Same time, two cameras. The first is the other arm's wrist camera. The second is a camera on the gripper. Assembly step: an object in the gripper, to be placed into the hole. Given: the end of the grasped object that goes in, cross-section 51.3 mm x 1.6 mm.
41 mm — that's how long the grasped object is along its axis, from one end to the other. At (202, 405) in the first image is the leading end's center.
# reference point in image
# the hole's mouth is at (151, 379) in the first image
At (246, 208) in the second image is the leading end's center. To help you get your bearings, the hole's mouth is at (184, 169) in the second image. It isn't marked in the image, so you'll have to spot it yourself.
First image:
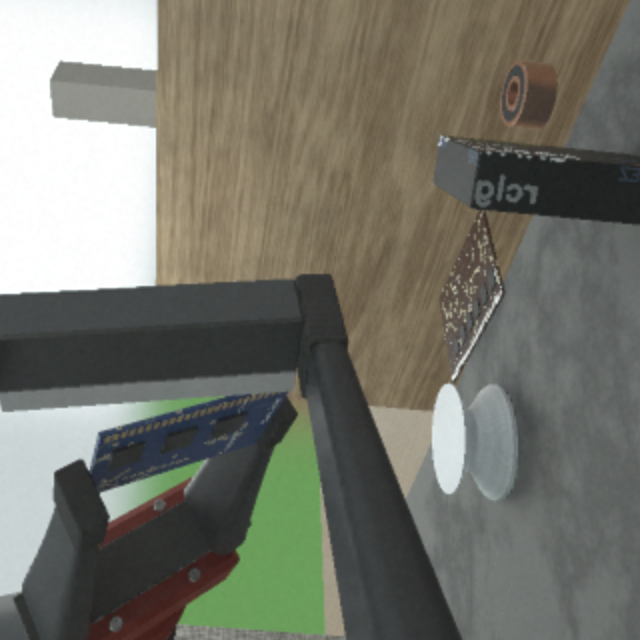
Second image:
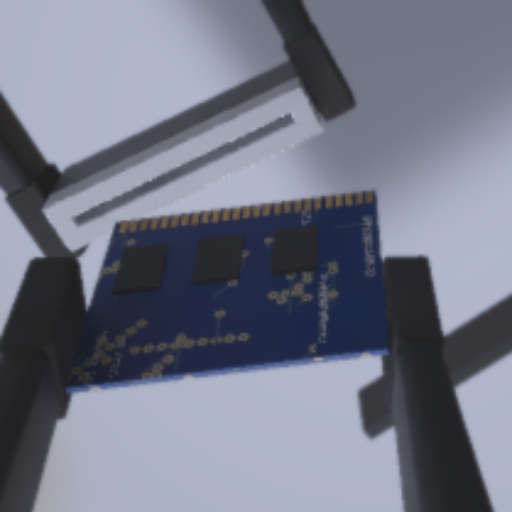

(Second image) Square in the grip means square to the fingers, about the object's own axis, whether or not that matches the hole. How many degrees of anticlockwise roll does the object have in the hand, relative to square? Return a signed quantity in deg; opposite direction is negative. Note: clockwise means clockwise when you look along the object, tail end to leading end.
10

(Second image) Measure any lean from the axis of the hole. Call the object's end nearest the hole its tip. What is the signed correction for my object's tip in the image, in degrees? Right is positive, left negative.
-3°

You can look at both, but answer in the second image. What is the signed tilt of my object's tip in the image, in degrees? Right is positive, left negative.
3°
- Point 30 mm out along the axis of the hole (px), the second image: (173, 230)
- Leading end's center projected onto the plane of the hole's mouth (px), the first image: (203, 353)
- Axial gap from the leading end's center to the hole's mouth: 20.5 mm
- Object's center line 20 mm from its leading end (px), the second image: (238, 278)
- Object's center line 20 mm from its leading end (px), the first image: (187, 437)

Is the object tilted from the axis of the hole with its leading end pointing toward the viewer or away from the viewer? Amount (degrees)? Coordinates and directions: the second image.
Toward, 14°

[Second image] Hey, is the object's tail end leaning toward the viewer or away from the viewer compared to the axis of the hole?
Away
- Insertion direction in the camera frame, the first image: [0.06, -0.77, -0.64]

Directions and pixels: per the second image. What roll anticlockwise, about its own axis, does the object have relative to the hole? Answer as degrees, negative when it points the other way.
-17

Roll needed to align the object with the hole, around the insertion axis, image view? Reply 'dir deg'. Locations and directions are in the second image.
ccw 17
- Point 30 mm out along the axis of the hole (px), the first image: (155, 453)
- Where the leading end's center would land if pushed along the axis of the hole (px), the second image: (246, 169)

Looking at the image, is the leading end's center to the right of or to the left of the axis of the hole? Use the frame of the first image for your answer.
Right

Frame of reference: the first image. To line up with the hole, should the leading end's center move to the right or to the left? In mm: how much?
Left, 11.6 mm
